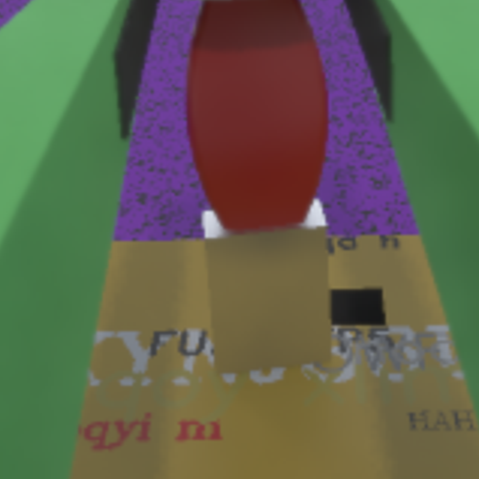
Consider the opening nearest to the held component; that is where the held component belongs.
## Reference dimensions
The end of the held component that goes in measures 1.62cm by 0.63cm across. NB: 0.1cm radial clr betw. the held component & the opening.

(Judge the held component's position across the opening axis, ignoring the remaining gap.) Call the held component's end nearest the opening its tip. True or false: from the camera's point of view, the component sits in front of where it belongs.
True
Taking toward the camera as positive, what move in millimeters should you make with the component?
-9.6 mm
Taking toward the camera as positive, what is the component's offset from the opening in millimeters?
9.6 mm
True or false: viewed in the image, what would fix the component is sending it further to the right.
True
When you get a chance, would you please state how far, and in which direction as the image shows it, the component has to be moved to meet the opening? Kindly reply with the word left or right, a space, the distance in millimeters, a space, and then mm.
right 7.9 mm
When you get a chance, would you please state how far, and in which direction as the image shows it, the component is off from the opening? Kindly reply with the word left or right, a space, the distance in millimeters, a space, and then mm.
left 7.9 mm
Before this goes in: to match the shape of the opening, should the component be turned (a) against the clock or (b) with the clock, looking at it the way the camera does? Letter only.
b
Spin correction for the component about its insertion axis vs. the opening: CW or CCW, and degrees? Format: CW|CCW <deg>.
CW 8
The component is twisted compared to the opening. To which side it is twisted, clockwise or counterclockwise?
Counterclockwise
